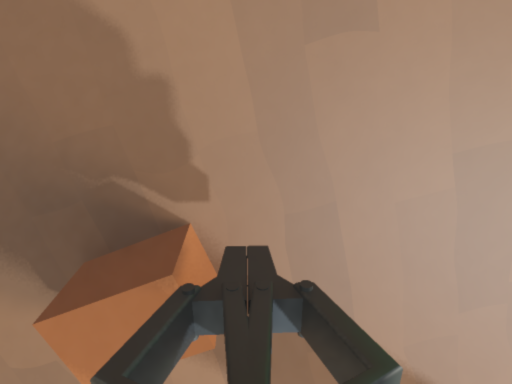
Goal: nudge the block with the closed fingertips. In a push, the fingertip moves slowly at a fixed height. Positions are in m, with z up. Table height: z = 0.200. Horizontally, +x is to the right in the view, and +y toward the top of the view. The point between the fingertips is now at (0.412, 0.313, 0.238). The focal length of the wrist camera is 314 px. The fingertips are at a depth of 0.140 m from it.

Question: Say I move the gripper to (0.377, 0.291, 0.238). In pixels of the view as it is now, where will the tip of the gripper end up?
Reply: (173, 301)

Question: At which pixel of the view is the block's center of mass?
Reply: (142, 300)

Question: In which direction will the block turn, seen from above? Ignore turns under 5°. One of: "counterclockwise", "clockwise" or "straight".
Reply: straight
